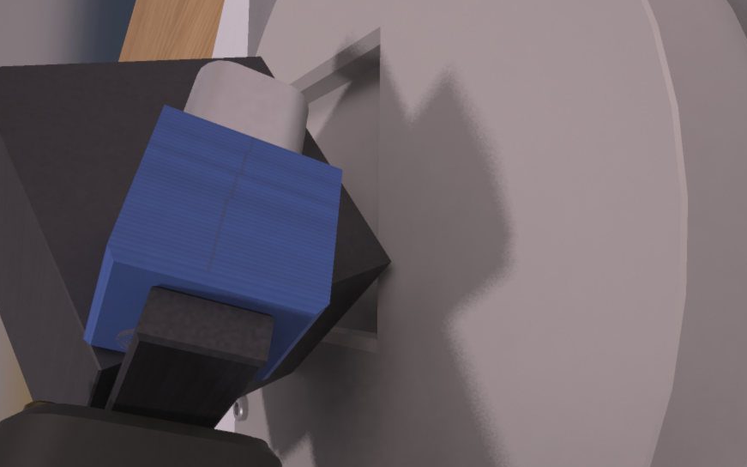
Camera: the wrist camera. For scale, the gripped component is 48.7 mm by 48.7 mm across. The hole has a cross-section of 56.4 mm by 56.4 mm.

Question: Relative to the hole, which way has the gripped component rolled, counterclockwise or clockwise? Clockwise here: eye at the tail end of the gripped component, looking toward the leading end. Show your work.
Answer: Across its leading end, its midline runs from [228, 138] to [336, 324]
Matched to the hole, that would run from [251, 111] to [305, 336]
So it's rolled about 30° counterclockwise
So: Counterclockwise
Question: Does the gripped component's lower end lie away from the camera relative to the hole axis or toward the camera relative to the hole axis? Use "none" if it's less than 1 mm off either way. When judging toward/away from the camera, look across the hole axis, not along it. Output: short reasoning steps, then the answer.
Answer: Leading end at [278, 225], hole at [307, 201]
Gap along the axis ≈ 8.4 mm
Pushed straight in, it lands at [315, 227]
Its miss has a component of 9.7 px toward the camera
Scale that way ≈ 1.96 px/mm
Offset = 9.7 / 1.96 = 4.9 mm
So: Toward
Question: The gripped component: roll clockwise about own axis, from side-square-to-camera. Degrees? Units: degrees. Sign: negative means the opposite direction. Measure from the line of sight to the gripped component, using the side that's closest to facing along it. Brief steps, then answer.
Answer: Across its leading end, its midline runs from [228, 138] to [336, 324]
Square to the camera, that would run from [247, 113] to [309, 336]
So it's rolled about 27° counterclockwise
So: -27
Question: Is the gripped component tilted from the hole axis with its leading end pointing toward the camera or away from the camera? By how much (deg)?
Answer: Away, 10 degrees
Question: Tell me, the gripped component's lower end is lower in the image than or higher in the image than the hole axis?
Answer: Lower
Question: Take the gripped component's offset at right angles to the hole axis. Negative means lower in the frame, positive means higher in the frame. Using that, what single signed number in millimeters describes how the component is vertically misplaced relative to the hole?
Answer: -5.7 mm
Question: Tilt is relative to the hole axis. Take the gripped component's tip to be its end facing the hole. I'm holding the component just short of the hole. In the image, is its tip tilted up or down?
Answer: Up
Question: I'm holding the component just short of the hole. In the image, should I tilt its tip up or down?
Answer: Down
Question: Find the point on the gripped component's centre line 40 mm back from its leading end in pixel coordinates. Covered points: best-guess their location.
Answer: [71, 281]
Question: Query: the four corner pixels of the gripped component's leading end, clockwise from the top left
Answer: [262, 56], [392, 261], [293, 372], [201, 201]
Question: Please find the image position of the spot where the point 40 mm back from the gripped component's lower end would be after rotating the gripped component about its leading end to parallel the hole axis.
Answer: [58, 213]
